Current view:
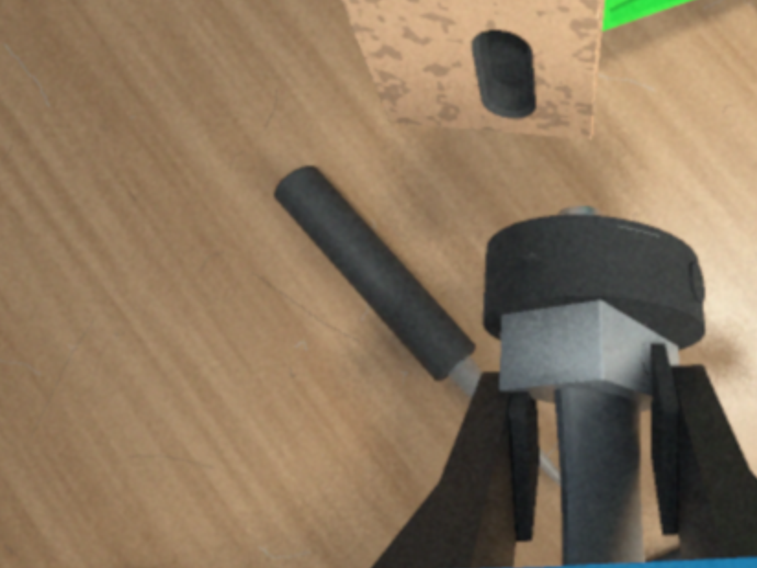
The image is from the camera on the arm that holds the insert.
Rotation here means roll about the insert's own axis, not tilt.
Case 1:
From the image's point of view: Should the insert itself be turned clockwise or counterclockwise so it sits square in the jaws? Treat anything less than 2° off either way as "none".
Clockwise
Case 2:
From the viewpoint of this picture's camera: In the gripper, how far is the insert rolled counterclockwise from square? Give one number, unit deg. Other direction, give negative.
24
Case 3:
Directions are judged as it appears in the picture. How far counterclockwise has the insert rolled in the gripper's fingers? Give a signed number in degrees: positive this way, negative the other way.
24
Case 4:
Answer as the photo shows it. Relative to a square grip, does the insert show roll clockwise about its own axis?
No
